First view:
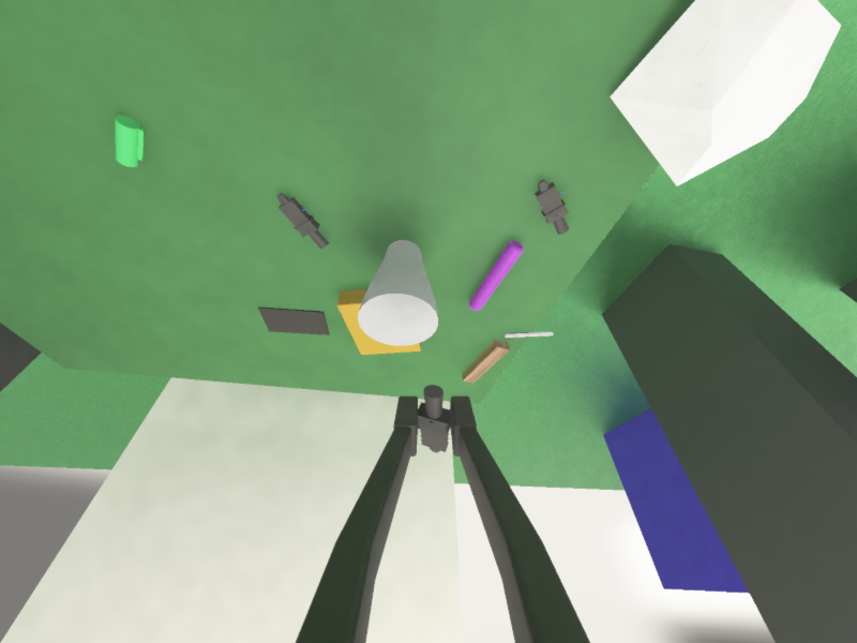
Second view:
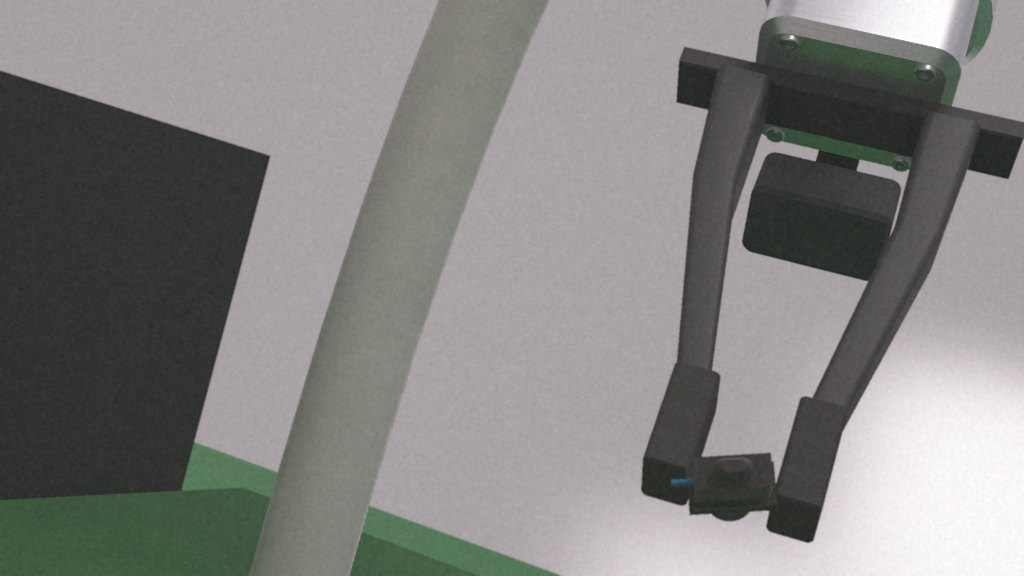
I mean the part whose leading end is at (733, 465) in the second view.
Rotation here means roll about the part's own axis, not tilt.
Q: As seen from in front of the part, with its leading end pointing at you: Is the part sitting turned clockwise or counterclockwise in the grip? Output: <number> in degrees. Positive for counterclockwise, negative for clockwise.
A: 20
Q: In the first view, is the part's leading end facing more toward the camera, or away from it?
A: Away
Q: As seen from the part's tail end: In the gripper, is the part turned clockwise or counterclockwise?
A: Clockwise
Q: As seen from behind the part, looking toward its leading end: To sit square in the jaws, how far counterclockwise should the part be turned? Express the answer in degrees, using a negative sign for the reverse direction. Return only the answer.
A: 20
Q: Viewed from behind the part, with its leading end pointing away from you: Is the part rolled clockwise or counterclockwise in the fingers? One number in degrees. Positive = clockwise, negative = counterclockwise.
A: 20
